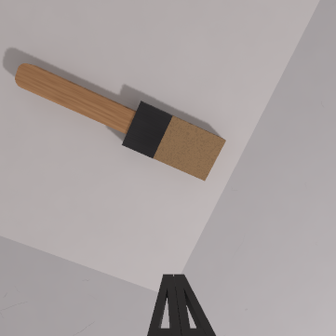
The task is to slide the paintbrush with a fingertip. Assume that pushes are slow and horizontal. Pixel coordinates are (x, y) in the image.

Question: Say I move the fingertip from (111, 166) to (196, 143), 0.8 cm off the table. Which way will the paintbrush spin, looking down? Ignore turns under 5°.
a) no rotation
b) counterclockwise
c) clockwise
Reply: b
